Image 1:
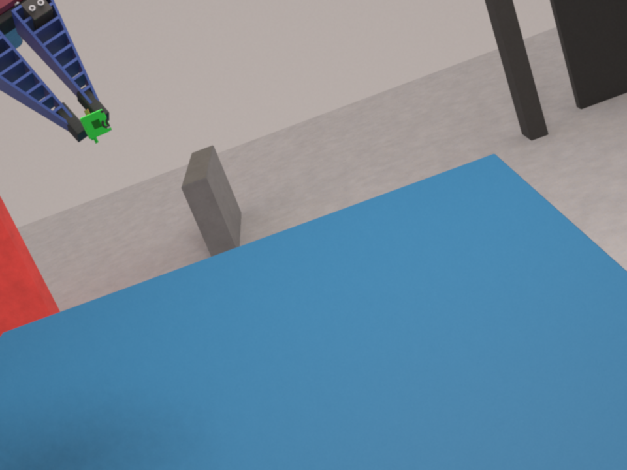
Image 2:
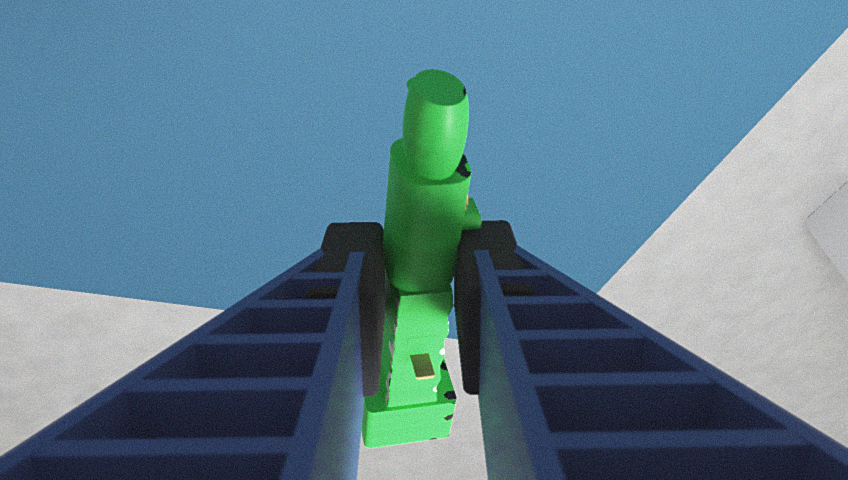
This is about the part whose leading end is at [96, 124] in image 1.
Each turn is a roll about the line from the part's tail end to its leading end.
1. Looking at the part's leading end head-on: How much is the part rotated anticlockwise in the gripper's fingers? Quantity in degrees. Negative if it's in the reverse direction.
-12
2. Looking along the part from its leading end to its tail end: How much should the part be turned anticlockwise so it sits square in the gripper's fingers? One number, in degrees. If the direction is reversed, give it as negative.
12
